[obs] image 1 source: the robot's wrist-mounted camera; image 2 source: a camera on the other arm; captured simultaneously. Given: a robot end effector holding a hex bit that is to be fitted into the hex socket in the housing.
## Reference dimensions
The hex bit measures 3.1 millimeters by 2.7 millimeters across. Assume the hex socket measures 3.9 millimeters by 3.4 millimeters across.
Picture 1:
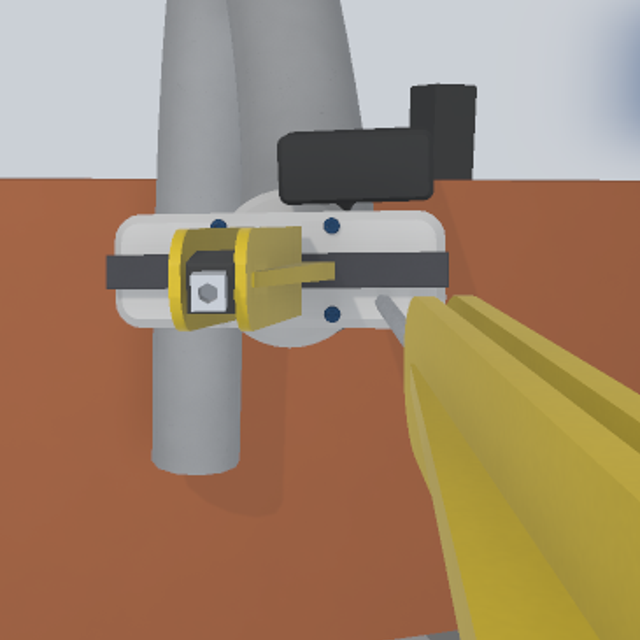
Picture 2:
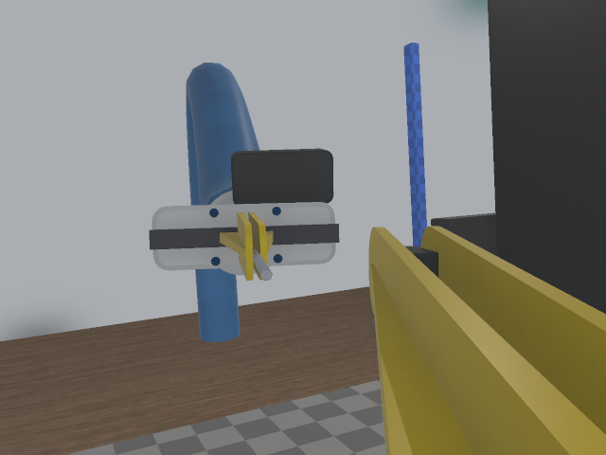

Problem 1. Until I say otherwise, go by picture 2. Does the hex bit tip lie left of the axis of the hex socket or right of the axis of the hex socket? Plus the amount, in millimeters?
left, 32 mm
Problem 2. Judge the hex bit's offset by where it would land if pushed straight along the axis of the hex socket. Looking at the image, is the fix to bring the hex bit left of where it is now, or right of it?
The fix is to bring it right.
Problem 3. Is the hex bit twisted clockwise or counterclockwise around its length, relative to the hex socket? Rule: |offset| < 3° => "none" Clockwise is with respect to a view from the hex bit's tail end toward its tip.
counterclockwise
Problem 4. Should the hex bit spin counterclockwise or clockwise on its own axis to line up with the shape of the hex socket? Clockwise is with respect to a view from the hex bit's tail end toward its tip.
clockwise
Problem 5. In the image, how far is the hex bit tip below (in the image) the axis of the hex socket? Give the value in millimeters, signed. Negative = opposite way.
3
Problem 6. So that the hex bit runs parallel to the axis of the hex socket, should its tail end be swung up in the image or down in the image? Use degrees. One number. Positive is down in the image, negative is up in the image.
0
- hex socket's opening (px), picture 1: (207, 293)
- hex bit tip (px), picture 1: (382, 302)
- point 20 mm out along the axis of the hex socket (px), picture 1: (195, 314)
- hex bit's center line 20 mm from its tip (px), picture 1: (399, 324)
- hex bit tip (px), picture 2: (266, 275)
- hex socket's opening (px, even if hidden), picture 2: (390, 263)
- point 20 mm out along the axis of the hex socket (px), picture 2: (373, 256)
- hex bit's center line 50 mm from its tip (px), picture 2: (256, 256)
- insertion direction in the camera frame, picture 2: [0.08, 0.04, -1.00]
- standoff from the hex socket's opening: 0 mm
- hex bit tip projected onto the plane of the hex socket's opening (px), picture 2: (266, 275)
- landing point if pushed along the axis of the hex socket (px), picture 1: (382, 301)
